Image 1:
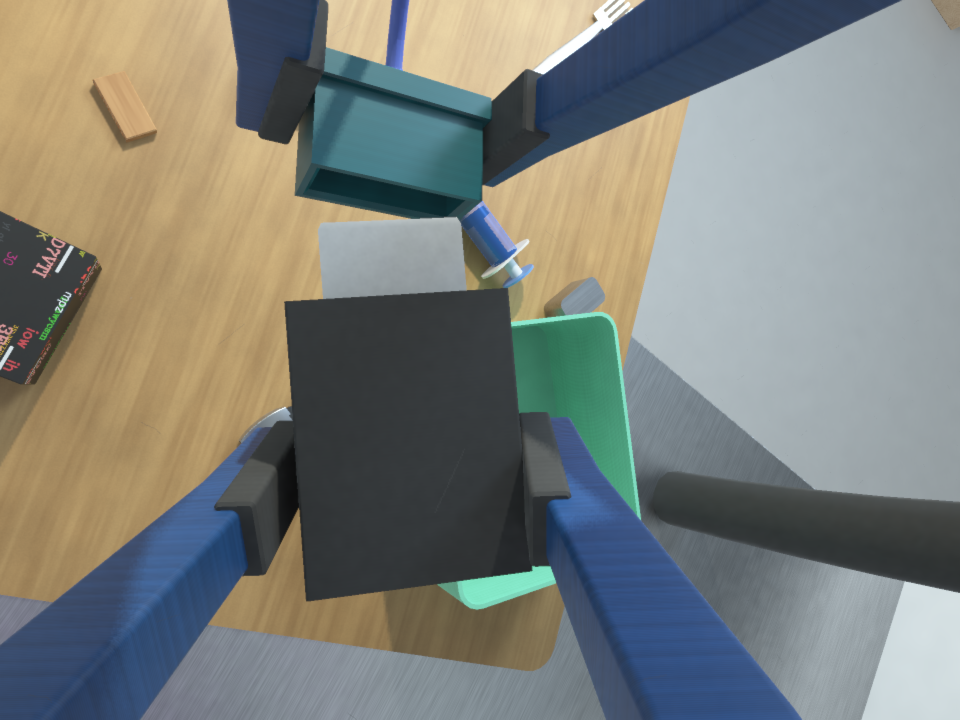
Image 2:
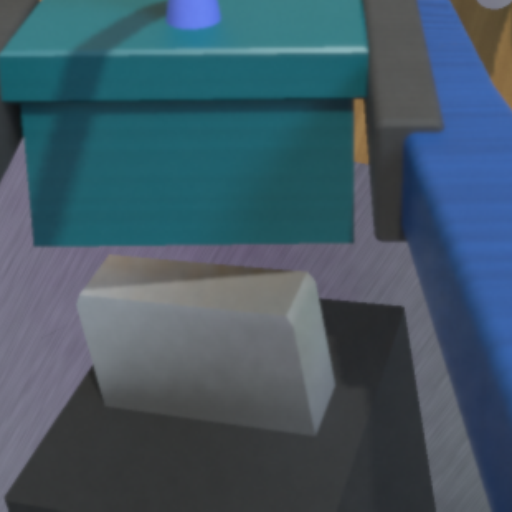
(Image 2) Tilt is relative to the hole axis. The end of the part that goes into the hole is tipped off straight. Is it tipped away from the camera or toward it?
toward
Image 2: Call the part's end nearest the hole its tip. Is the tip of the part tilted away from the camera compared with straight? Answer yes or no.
no
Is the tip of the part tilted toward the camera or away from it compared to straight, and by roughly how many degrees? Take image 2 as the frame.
Toward the camera, 4°
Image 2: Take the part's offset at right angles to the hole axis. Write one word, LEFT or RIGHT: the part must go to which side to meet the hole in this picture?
RIGHT
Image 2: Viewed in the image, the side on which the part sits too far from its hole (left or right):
Left
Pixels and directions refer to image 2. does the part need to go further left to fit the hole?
no
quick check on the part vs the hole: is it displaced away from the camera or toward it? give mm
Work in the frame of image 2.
toward the camera, 4 mm
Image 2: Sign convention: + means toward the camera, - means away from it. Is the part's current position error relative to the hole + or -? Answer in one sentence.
The error is +.
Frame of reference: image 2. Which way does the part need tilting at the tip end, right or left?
Right
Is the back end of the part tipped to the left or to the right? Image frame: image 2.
right
